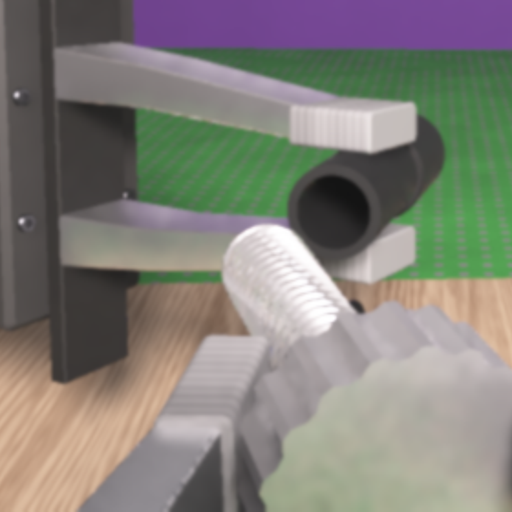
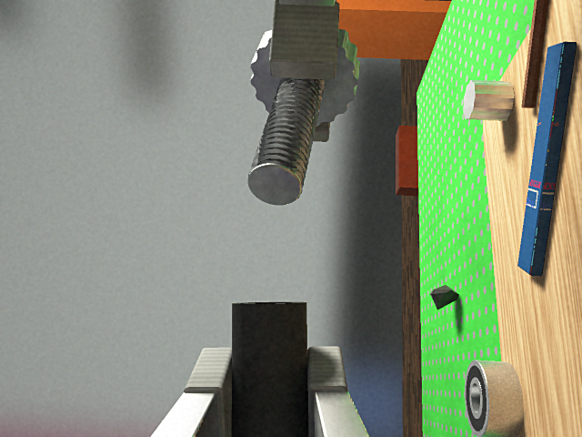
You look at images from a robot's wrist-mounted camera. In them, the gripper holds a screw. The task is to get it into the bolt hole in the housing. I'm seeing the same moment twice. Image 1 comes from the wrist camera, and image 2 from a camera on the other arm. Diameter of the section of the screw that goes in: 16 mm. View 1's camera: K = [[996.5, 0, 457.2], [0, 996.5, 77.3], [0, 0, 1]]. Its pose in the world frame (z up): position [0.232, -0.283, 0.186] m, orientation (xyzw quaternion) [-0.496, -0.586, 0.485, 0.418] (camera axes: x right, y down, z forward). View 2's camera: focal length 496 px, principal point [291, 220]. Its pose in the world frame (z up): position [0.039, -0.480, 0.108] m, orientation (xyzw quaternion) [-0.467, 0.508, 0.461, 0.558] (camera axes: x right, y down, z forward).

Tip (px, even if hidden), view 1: [263, 262]
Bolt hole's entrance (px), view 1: [333, 212]
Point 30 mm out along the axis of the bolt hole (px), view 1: [287, 250]
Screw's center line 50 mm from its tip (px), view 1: [359, 412]
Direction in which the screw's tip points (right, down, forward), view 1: [-0.44, -0.25, 0.86]
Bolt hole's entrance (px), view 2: [269, 302]
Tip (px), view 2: [274, 186]
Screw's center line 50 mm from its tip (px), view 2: [301, 89]
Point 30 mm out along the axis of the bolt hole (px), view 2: [268, 196]
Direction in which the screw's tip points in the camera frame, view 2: [-0.16, 0.72, -0.67]
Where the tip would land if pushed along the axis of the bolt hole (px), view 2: [275, 303]
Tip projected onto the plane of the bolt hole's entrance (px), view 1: [315, 220]
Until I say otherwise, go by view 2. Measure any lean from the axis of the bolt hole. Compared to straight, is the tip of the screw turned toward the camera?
Yes
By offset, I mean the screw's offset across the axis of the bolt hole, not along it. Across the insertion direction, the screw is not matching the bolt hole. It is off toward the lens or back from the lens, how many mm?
Toward the lens, 4.1 mm.
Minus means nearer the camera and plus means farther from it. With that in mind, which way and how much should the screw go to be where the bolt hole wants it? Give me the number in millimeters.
+4.1 mm
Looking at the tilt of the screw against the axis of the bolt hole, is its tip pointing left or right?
Left
